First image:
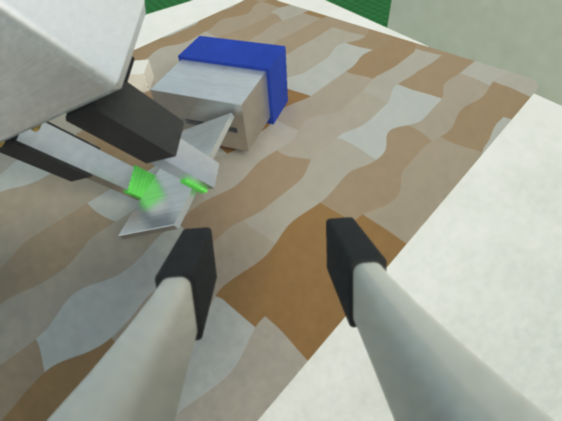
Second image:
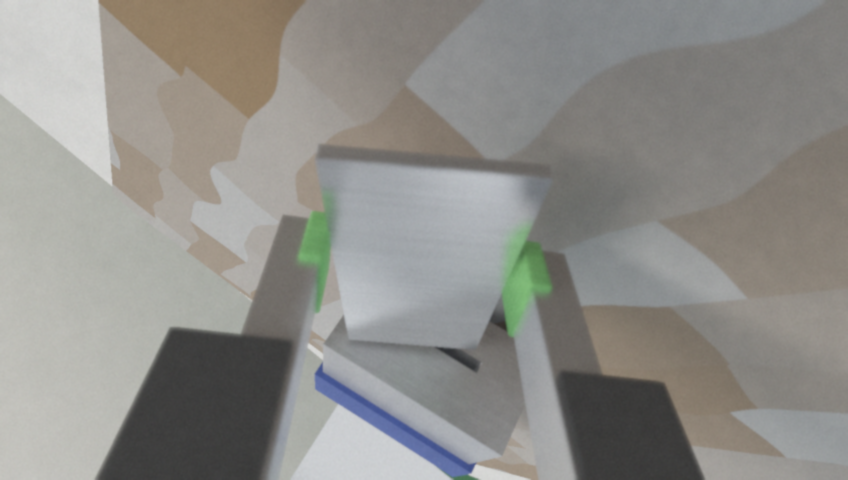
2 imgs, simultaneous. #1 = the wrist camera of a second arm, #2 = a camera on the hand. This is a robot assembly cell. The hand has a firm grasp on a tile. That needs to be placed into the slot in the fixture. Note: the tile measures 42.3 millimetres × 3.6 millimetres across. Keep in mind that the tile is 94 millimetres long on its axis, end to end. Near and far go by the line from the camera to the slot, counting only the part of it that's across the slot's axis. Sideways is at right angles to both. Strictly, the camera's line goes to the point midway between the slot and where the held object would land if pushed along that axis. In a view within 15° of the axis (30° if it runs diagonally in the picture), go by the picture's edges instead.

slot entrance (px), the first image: (209, 125)
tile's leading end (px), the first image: (208, 123)
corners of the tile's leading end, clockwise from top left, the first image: (183, 129), (231, 112), (234, 116), (187, 133)
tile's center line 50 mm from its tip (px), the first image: (179, 174)
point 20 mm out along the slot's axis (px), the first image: (195, 143)
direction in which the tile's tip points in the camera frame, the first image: [0.22, -0.75, 0.62]
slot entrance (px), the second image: (425, 334)
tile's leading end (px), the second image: (412, 339)
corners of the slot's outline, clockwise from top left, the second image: (376, 297), (482, 362), (476, 373), (369, 307)
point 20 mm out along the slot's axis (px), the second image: (437, 317)
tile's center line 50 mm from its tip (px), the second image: (421, 271)
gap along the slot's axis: 5 mm
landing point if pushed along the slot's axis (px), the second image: (410, 343)
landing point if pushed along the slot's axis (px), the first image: (211, 119)
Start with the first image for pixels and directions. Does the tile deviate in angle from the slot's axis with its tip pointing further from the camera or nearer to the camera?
further
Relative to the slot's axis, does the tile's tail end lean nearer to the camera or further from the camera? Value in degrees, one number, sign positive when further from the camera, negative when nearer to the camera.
-5
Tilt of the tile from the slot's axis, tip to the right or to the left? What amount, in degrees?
left, 6°
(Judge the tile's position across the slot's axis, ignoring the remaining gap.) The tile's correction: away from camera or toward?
Away from the camera.
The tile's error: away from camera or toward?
Toward the camera.
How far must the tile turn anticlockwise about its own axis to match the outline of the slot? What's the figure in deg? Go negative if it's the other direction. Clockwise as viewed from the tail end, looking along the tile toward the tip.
-26
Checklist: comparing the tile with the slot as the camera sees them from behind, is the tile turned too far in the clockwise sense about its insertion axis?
No
